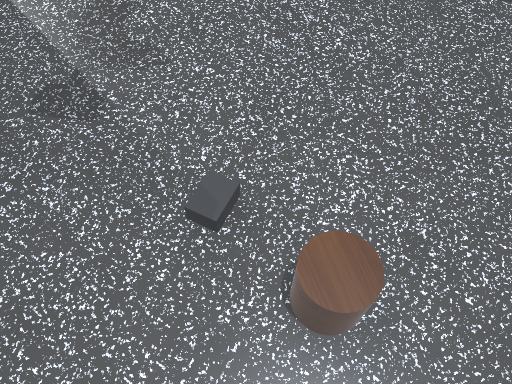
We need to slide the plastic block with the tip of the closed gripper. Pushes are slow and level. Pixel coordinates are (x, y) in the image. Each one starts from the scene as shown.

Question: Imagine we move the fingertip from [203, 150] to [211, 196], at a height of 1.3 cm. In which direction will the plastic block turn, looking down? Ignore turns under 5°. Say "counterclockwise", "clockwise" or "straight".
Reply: straight

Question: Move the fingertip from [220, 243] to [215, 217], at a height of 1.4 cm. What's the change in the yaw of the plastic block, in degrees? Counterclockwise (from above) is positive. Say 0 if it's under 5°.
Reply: 0
